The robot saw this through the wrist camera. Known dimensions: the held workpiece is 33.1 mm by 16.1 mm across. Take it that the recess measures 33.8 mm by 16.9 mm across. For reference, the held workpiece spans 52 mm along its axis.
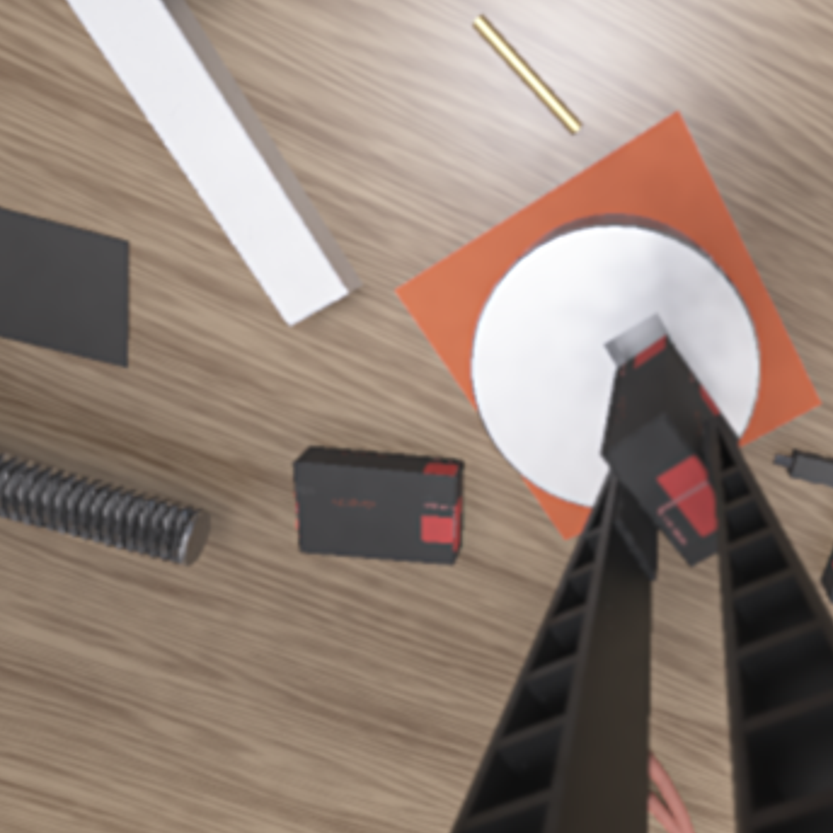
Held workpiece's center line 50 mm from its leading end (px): [678, 490]
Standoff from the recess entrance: 12.8 mm
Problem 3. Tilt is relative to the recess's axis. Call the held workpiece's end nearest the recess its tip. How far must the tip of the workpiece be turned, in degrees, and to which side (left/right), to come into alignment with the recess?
5 degrees, left
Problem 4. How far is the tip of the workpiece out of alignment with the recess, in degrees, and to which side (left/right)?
5 degrees, right
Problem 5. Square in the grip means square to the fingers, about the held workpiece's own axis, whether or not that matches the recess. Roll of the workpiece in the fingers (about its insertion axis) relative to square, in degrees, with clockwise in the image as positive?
-8°
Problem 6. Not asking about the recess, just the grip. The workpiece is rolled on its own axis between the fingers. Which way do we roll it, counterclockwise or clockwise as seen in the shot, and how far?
Clockwise, 8°
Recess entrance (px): [660, 382]
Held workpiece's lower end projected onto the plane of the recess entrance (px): [674, 387]
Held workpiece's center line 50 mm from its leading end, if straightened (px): [695, 470]
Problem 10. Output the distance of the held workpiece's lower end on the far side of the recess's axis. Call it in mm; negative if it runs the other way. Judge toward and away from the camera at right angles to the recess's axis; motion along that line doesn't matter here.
+2.5
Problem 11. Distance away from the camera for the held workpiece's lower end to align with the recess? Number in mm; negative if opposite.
-2.5
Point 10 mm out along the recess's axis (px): [662, 392]
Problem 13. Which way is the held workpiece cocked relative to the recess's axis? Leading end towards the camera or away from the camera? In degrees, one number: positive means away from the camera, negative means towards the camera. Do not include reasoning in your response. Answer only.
-4
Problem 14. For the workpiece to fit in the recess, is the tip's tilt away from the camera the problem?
No
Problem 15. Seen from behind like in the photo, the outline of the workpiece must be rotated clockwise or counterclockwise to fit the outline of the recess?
clockwise
